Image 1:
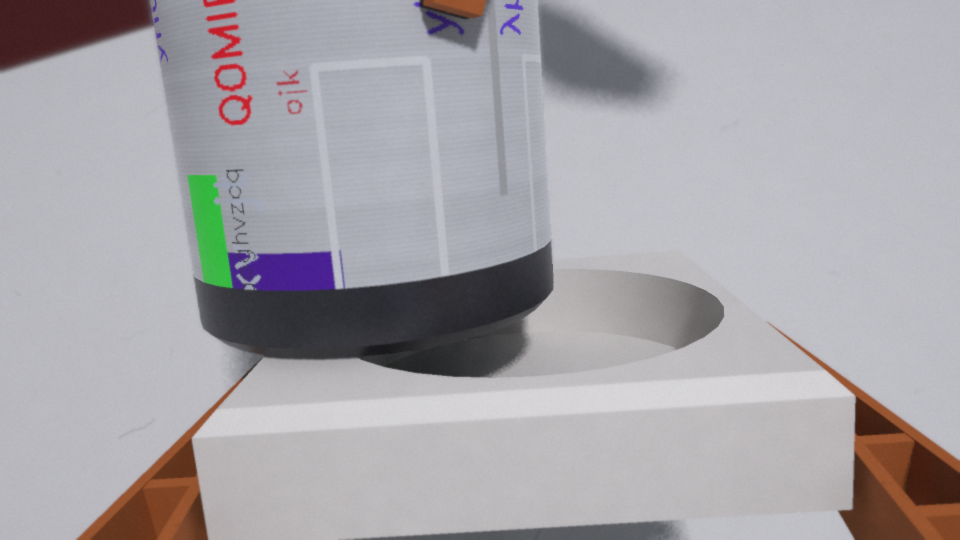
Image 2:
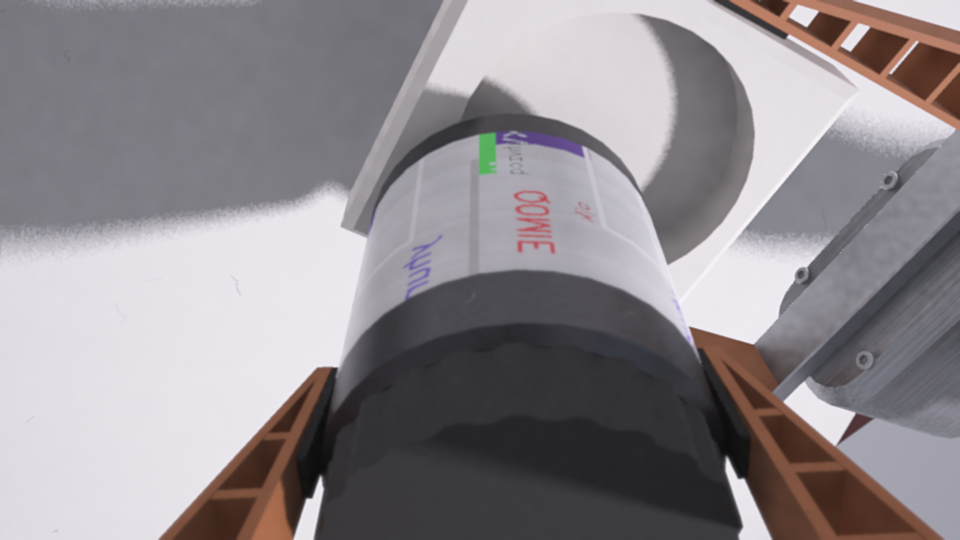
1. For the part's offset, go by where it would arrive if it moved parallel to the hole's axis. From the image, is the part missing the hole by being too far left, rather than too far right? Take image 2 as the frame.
Yes
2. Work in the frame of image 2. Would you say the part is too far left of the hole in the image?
Yes
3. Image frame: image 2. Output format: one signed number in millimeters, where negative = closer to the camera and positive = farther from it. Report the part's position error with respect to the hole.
13.4
